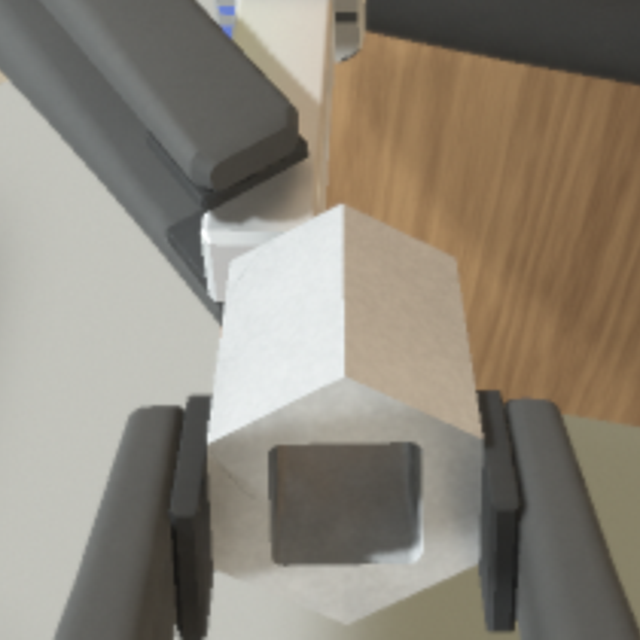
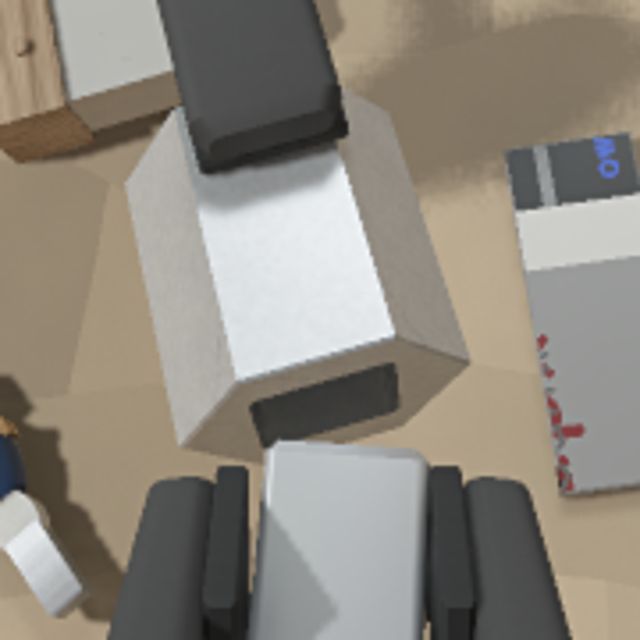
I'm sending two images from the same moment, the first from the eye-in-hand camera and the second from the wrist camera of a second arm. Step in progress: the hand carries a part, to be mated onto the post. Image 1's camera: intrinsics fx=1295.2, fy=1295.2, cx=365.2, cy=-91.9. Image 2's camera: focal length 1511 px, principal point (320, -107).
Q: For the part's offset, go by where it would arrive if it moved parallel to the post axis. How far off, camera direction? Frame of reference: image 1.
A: 4 mm too close to the camera.
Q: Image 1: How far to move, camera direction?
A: 4 mm away from the camera.
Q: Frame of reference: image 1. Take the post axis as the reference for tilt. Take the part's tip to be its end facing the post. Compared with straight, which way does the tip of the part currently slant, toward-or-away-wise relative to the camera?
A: Away from the camera
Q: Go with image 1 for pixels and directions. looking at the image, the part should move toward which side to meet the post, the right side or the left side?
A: the left side
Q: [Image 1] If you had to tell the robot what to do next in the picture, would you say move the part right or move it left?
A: I'd say move it left.
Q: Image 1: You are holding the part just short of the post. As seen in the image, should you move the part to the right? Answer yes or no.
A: No
